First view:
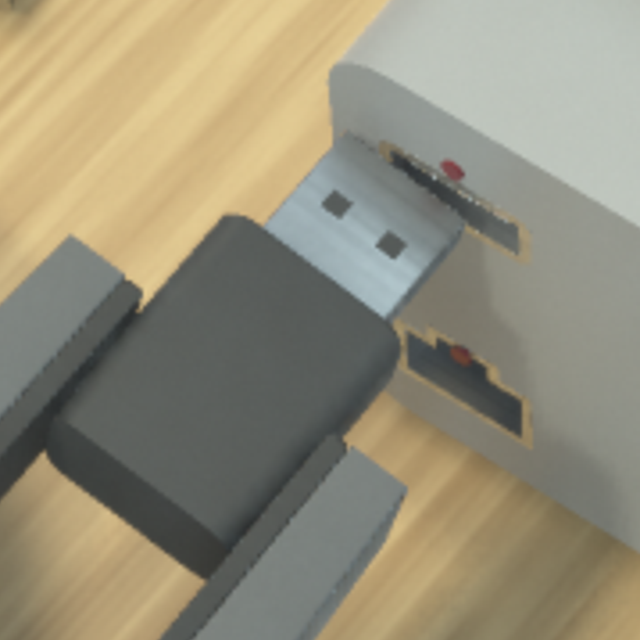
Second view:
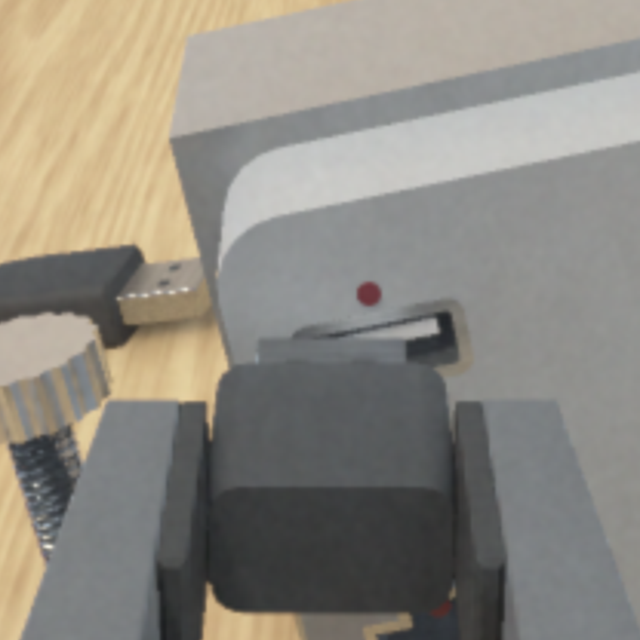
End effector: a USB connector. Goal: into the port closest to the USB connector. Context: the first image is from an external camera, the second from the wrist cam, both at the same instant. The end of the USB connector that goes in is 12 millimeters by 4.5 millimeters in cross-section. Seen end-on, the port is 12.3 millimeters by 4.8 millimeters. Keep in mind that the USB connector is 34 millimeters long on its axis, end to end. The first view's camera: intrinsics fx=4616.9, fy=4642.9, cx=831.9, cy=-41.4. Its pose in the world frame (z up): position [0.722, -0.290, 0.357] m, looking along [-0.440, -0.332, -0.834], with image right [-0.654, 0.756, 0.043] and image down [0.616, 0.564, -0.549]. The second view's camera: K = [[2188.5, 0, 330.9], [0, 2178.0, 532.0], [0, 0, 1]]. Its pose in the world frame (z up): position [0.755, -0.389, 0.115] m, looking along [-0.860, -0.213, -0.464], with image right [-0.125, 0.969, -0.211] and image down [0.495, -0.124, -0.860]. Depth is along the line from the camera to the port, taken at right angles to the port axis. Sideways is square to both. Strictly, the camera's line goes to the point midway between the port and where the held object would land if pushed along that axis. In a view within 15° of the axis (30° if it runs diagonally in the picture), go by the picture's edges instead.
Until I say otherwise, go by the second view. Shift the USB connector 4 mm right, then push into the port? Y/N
No. Roll the USB connector 12° counterclockwise, as seen from its back end. Then make that move, and guide it straight in.
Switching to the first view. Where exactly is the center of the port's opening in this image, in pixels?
x=455, y=202
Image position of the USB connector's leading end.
x=403, y=185
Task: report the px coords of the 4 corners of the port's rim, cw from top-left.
x=390, y=148, x=519, y=226, x=520, y=256, x=392, y=179
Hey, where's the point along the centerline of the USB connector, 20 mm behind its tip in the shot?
x=247, y=368
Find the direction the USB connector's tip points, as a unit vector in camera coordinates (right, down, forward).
[0.54, -0.67, 0.51]
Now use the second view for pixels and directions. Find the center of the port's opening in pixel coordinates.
x=381, y=350
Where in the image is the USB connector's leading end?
x=331, y=363
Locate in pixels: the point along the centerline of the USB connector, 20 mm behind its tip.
x=331, y=465
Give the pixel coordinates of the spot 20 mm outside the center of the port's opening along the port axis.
x=389, y=459
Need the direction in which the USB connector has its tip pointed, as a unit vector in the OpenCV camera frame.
[0.00, -0.44, 0.90]
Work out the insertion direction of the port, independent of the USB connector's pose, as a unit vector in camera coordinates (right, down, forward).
[-0.01, -0.47, 0.88]
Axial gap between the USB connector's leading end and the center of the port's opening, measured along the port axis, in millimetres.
1 mm
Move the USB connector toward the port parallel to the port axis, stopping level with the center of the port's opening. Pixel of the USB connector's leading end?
x=331, y=357
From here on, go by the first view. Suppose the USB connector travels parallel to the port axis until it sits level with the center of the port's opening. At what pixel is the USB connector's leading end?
x=412, y=174
